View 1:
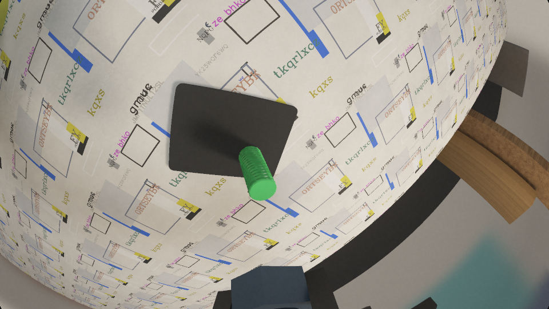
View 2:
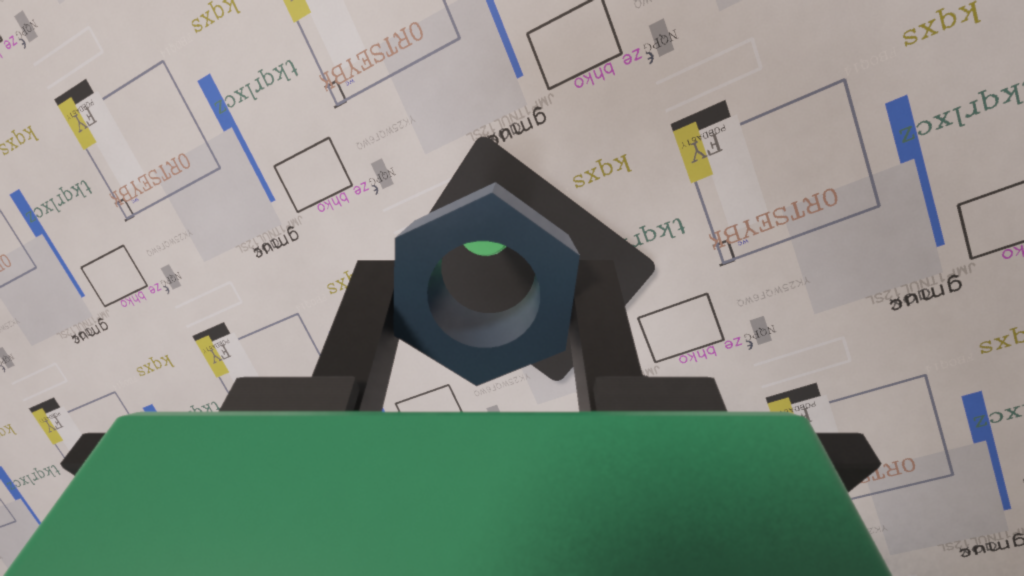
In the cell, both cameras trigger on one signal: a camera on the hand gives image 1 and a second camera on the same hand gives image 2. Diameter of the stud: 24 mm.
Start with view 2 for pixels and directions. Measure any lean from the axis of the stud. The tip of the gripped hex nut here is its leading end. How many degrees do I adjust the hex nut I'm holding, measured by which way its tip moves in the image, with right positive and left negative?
8°

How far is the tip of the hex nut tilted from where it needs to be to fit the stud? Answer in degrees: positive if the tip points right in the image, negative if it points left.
-8°
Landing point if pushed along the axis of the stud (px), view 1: [244, 196]
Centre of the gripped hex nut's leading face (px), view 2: [488, 269]
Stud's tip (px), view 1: [263, 191]

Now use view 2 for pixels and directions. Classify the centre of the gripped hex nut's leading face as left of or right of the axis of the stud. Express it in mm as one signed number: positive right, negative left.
16

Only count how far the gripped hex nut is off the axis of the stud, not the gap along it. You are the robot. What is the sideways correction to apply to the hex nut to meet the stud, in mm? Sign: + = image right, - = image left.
-16 mm
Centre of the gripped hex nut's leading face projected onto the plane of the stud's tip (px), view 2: [520, 234]
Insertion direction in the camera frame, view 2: [0.14, -0.24, 0.96]
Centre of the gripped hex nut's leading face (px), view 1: [270, 281]
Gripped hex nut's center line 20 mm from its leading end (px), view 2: [483, 296]

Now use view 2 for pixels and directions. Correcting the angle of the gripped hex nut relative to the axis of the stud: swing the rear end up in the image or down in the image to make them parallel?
Up

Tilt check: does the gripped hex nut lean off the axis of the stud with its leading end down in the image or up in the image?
Up
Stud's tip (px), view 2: [484, 228]
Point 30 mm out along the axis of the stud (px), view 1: [274, 219]
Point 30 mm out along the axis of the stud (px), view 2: [467, 238]

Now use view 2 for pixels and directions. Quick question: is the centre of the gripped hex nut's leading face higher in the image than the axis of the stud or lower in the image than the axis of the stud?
Lower
